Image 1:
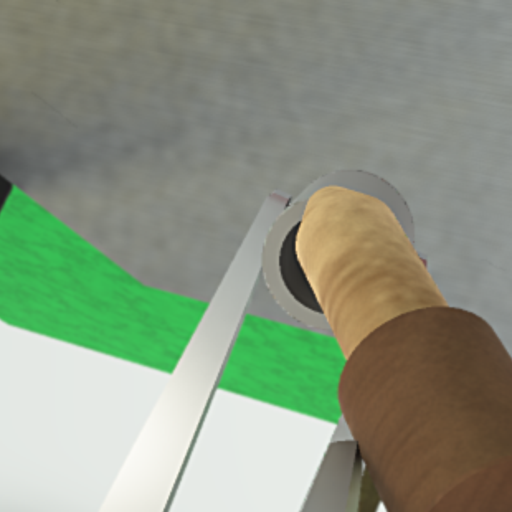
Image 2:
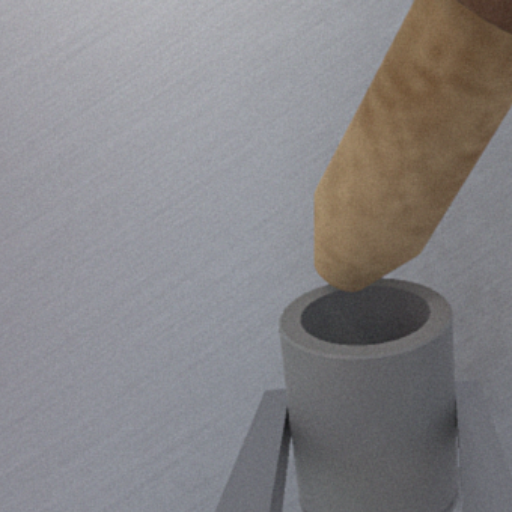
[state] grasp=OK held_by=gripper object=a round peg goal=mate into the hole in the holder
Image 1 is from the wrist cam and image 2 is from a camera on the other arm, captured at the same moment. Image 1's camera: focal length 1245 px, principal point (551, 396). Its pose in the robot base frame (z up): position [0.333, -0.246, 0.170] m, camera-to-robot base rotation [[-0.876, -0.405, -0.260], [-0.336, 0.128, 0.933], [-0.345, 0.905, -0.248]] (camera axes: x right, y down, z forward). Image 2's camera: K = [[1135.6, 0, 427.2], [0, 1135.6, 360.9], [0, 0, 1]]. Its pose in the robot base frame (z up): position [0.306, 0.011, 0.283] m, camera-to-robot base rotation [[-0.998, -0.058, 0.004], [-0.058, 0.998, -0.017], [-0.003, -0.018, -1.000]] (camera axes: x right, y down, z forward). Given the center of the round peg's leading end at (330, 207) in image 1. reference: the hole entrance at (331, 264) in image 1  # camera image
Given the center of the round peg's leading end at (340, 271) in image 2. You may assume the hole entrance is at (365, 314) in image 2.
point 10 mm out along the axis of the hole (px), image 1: (325, 275)
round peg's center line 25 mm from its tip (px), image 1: (367, 276)
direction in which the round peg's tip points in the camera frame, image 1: [-0.40, -0.61, 0.68]
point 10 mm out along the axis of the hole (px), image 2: (361, 258)
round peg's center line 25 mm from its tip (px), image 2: (405, 156)
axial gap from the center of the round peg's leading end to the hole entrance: 2.7 mm
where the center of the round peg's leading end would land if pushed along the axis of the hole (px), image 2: (341, 285)
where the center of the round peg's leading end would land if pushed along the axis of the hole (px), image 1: (332, 205)

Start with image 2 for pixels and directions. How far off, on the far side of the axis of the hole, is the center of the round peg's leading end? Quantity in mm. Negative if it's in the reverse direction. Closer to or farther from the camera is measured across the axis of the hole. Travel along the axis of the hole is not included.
+11.4

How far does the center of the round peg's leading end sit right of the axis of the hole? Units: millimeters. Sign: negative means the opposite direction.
-3.6

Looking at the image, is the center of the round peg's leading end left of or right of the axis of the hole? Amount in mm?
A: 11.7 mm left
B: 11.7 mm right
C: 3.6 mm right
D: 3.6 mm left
D

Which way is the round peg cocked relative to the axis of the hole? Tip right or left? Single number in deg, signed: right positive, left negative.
-28

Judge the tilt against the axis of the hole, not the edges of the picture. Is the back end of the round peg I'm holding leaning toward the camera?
Yes.

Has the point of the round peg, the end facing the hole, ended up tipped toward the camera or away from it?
Away from it

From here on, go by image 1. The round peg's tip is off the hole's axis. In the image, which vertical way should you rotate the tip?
Down

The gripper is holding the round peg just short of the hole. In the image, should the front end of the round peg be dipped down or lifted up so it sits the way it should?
down
